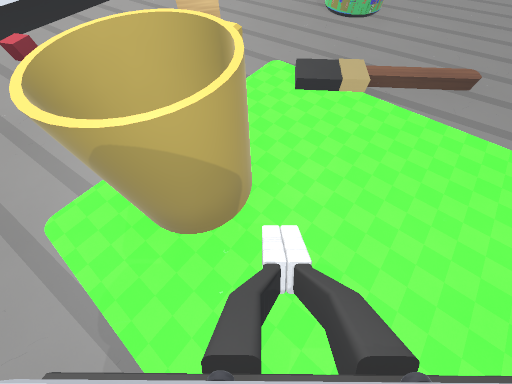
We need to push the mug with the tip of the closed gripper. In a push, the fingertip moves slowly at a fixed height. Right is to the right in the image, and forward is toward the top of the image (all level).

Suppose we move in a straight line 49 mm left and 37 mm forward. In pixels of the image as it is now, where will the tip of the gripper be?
(193, 178)

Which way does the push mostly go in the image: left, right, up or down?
left

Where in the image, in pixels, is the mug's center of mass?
(187, 140)

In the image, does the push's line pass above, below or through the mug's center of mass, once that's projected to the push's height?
Below it

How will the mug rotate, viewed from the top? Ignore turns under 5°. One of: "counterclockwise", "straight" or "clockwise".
clockwise

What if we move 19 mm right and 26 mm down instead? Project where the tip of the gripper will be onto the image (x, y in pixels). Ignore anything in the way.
(306, 251)

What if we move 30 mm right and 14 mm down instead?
(331, 246)
